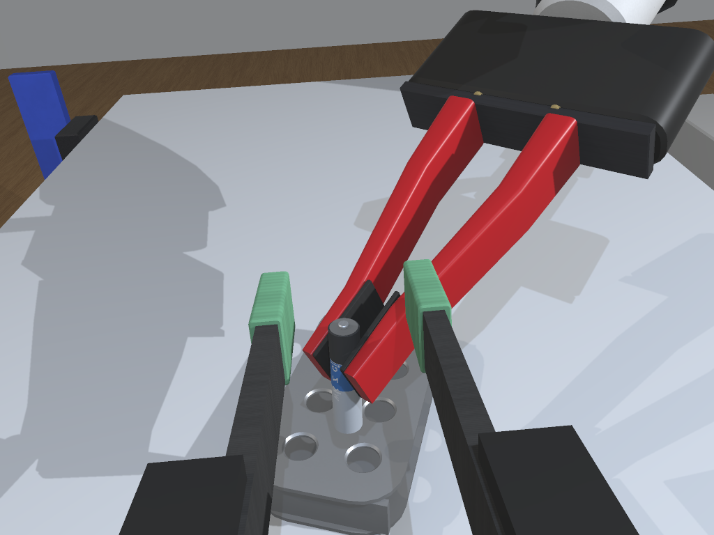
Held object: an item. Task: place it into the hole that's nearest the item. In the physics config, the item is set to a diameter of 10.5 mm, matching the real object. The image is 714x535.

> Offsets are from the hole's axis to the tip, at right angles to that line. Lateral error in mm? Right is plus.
-4.5 mm
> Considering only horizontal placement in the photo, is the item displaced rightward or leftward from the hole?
It's displaced leftward.
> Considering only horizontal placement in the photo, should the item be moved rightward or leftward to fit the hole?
It should be moved rightward.
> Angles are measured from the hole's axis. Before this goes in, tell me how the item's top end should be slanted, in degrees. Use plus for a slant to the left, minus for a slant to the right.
+1.9°
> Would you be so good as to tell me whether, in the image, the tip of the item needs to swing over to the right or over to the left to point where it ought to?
It needs to swing 1.9° over to the right.
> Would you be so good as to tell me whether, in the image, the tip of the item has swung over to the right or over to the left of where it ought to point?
It has swung 1.9° over to the left.
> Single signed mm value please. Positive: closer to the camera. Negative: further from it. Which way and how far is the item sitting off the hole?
-2.1
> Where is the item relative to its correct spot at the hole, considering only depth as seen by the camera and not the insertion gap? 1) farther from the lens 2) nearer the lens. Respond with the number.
1
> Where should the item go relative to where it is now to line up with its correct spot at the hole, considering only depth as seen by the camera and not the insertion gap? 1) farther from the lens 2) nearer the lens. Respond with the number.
2
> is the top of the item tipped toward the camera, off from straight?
no
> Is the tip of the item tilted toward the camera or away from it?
toward
